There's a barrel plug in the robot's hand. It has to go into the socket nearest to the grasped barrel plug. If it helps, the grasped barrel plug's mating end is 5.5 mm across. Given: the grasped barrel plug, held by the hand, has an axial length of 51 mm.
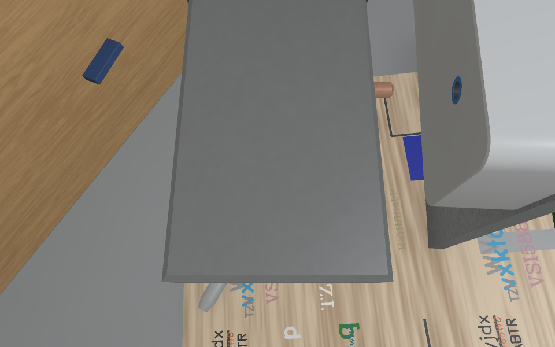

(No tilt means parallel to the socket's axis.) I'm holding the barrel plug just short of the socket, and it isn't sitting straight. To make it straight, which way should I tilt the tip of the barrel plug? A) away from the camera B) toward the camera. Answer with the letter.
B
